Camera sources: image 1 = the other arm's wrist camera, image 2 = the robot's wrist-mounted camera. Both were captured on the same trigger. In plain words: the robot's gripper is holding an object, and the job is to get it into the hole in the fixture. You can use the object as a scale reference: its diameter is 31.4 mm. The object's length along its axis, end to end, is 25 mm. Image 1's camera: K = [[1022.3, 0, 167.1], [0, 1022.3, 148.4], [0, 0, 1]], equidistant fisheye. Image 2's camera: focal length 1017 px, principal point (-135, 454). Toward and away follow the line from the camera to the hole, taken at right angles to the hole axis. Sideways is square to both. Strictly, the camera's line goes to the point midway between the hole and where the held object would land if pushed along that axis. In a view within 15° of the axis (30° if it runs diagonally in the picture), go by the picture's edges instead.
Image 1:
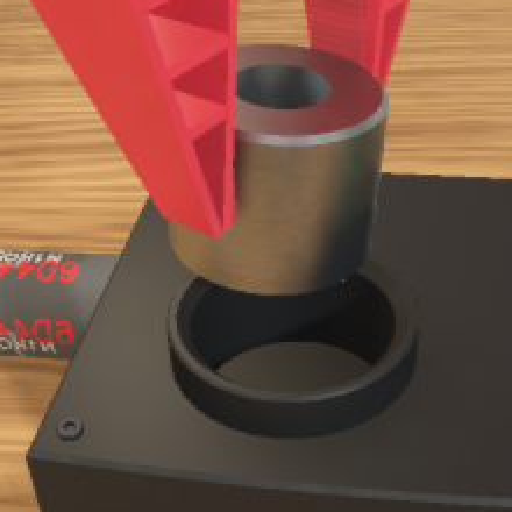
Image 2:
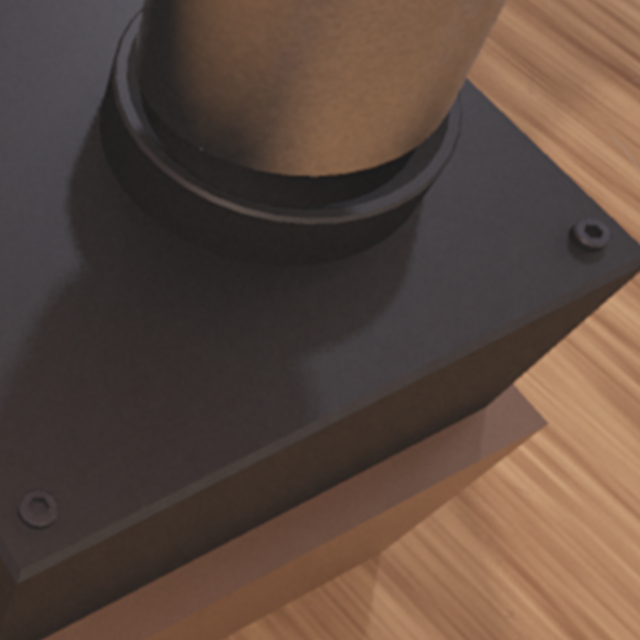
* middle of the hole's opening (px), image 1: (292, 311)
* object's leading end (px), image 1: (270, 232)
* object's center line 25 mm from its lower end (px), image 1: (280, 87)
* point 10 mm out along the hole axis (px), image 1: (291, 259)
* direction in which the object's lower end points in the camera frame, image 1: [-0.01, 0.87, 0.50]
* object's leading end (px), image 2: (291, 62)
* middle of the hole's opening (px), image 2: (285, 83)
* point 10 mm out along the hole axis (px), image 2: (319, 11)
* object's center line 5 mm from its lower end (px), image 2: (305, 20)
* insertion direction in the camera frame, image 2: [0.02, 0.43, 0.90]
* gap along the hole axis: 10 mm
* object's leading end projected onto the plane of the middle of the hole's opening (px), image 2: (259, 130)
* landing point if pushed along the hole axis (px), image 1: (272, 282)
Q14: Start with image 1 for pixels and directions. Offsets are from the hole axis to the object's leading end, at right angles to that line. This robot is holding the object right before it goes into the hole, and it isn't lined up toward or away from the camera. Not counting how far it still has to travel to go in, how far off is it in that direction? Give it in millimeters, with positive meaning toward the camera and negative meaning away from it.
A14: -7 mm
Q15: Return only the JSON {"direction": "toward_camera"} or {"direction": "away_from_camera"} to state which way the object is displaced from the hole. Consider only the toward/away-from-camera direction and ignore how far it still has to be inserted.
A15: {"direction": "away_from_camera"}
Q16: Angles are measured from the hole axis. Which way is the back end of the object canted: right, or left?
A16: It's canted right.
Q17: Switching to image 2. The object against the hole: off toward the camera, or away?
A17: toward the camera
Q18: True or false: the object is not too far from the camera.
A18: True
